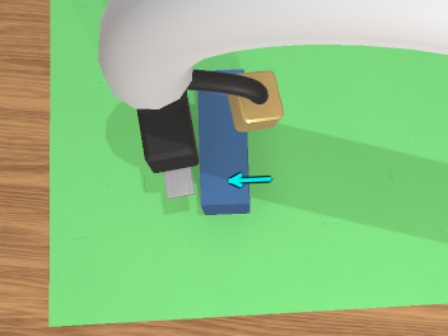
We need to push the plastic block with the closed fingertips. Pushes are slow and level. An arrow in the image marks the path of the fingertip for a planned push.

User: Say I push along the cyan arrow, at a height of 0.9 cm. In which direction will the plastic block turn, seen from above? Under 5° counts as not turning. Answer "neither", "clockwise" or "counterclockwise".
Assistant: clockwise
